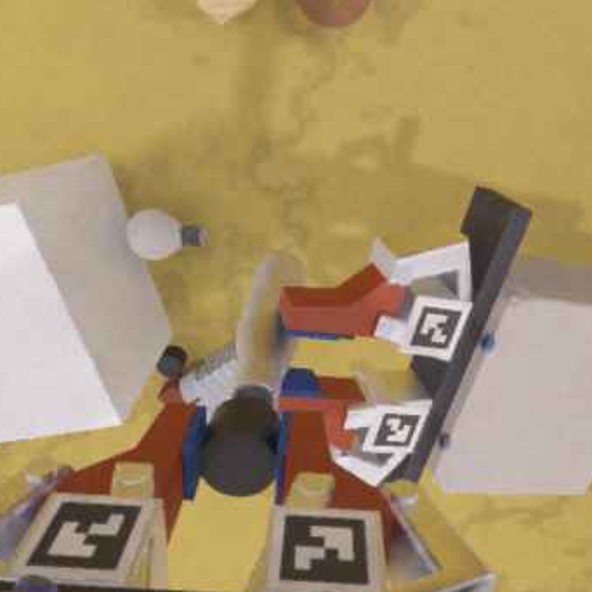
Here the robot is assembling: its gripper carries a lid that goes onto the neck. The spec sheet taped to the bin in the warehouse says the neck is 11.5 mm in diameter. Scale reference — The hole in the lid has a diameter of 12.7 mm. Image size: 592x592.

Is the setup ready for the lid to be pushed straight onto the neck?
Yes. It's lined up and straight, so push it straight on.
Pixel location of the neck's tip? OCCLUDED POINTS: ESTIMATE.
(253, 403)
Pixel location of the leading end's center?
(246, 426)
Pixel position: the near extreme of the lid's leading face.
(253, 396)
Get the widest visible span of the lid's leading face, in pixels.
72
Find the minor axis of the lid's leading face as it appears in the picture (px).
59
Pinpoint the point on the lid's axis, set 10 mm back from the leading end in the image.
(239, 455)
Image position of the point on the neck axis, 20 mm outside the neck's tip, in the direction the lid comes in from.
(241, 457)
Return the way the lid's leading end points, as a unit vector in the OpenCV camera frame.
[0.02, -0.46, 0.89]
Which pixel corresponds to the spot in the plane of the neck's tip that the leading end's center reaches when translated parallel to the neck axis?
(251, 402)
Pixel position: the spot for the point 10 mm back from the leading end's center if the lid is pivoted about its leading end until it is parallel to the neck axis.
(239, 455)
